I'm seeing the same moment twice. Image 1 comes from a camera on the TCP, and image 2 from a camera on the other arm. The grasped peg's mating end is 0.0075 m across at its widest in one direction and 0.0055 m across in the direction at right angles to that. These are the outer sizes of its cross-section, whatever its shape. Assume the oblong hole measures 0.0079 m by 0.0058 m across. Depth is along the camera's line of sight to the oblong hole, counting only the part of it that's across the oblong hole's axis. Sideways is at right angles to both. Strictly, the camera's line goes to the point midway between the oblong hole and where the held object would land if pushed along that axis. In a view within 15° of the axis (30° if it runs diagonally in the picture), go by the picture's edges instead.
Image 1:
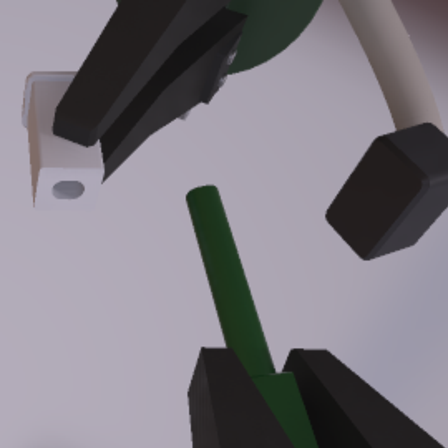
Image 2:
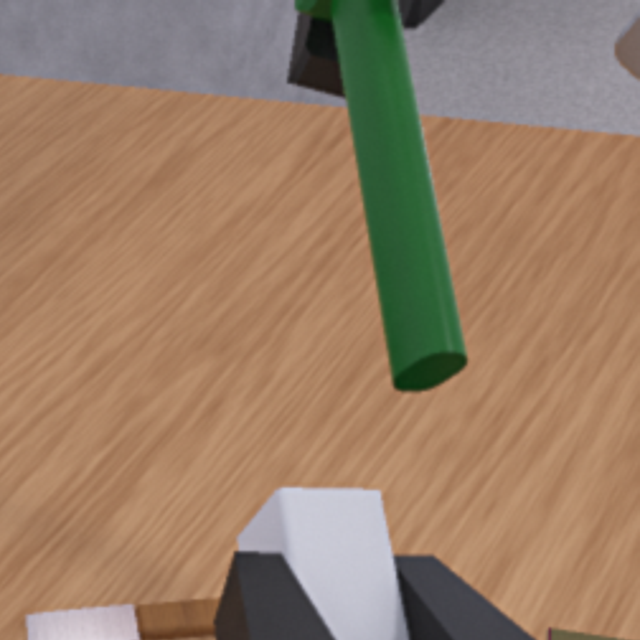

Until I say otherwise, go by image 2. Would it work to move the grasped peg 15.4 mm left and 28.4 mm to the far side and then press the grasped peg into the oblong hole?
No. Roll the grasped peg 17° clockwise, as seen from its back end. Then make that move, and slide it straight in.
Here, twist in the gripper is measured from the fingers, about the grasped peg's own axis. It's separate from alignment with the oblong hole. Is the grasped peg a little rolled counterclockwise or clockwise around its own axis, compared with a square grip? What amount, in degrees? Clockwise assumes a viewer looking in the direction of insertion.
Counterclockwise, 17°
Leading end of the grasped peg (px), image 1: [201, 195]
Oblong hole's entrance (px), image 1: [68, 190]
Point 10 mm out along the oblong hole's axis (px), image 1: [71, 219]
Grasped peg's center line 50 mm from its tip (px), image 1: [251, 361]
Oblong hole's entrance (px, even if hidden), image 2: [305, 516]
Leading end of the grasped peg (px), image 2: [429, 372]
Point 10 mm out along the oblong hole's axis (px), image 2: [294, 450]
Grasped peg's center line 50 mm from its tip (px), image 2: [367, 29]
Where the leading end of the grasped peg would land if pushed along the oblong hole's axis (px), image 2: [429, 375]
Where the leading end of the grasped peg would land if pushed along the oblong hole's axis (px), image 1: [201, 194]
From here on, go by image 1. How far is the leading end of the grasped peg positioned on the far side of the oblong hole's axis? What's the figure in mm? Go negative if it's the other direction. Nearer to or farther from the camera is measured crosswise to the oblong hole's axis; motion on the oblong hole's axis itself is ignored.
+12.5
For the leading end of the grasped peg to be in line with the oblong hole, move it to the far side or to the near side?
Near side
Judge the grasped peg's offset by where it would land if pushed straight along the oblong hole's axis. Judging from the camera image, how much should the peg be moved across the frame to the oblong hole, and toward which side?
29.8 mm toward the left
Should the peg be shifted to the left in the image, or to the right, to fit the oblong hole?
It should be shifted to the left.
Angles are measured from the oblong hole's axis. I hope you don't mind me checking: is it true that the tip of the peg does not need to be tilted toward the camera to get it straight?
No
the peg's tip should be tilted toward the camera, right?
yes
